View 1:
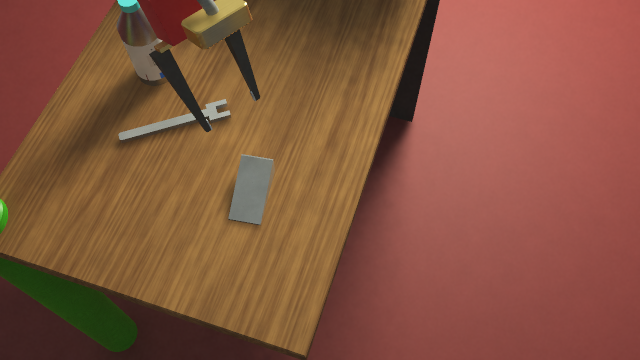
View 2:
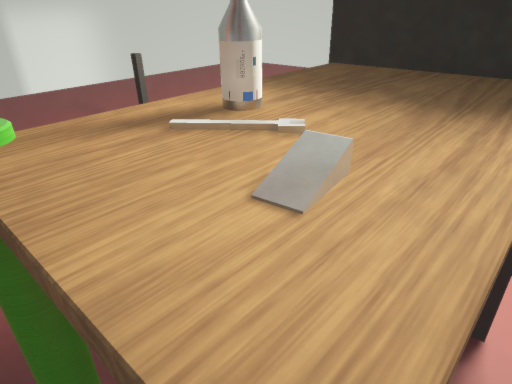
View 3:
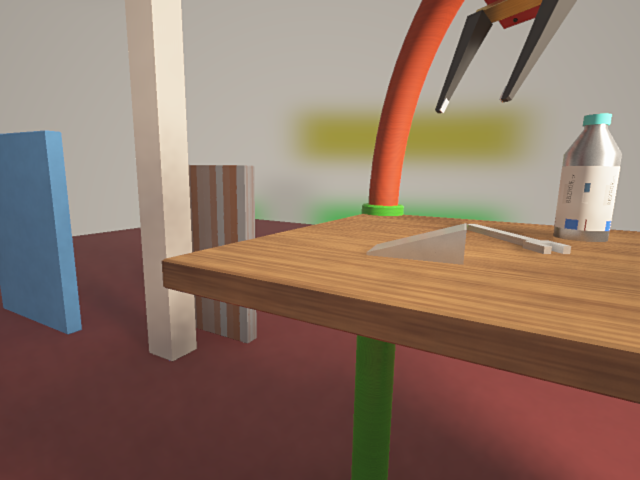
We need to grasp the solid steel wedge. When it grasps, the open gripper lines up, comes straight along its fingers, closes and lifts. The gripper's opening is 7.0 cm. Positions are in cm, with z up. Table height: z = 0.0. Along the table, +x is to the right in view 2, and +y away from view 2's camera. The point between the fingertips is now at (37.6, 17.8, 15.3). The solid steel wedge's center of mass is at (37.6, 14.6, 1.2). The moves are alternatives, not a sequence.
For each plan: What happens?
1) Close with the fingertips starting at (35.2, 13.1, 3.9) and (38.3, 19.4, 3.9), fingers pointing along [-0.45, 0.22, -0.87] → The fingers miss it, and close on air.
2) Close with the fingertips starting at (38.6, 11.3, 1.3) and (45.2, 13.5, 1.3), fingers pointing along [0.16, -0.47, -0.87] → A finger hits the solid steel wedge on the way in.
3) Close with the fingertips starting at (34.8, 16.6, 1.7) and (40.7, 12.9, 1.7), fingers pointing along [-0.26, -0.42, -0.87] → It's held firmly, and lifts cleanly.
